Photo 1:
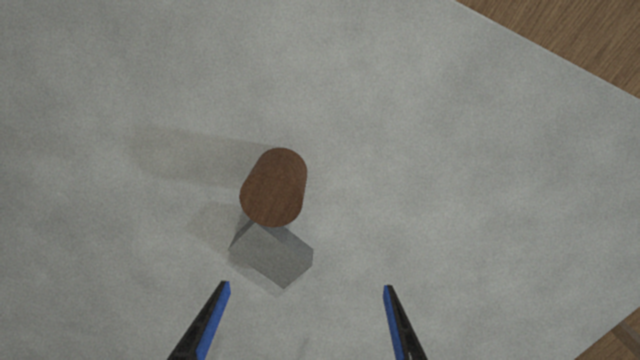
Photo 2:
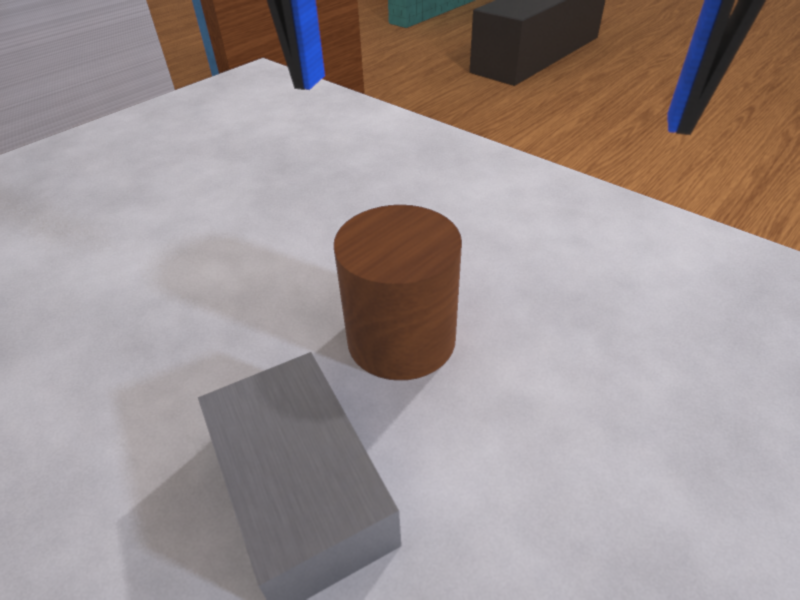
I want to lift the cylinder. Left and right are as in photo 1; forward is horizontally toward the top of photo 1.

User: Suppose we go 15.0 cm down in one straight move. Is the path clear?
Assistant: No
